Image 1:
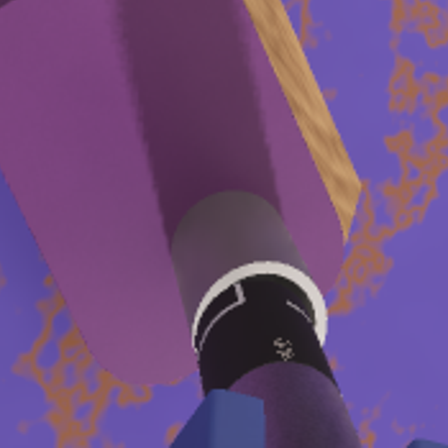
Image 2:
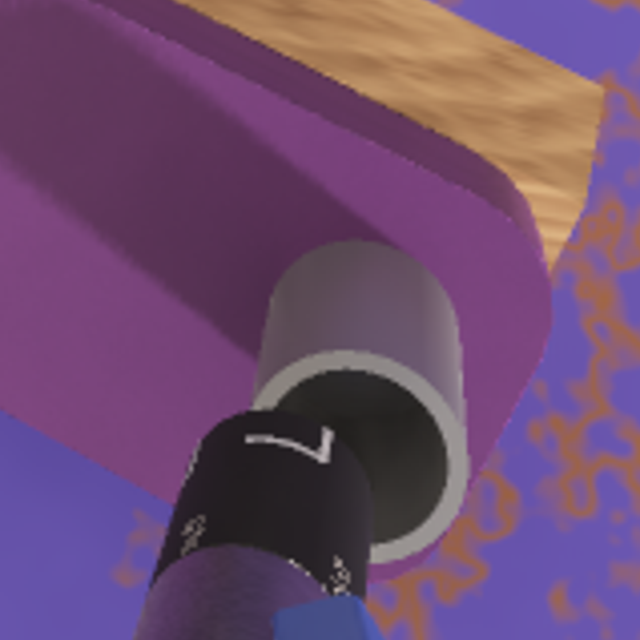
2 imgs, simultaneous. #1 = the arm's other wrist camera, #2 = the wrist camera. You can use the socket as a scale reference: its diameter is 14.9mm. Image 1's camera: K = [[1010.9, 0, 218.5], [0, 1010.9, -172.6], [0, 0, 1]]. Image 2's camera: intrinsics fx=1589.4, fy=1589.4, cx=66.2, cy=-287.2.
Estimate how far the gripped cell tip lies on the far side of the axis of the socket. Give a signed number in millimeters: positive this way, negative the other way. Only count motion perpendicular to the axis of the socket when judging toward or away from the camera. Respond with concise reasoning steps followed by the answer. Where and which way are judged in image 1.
Image 1: tip at (253, 336), socket at (260, 328)
Image 2: tip at (279, 496), socket at (354, 457)
Let g be the gap along the axis, d the offset away from image 1's camera, and s the offset to the right in image 1
s ≈ -1.2 mm
In image 1 it looks 0.4 mm out along the axis: 0.54 g + 0.84 d + 0.01 s = 0.4
In image 2 it looks -5.5 mm across the axis (right is positive): 0.9 d + 0.44 s = -5.5
Solving: g = 9.4 mm, d = -5.5 mm
So: -5.5
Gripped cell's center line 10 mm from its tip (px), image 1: (267, 385)
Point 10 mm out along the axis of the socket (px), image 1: (278, 374)
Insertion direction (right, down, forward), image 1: [-0.17, -0.07, 0.98]
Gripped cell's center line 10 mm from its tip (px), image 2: (261, 578)
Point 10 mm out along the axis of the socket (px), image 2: (350, 528)
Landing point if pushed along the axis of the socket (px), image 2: (287, 431)
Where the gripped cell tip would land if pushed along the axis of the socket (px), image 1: (238, 295)
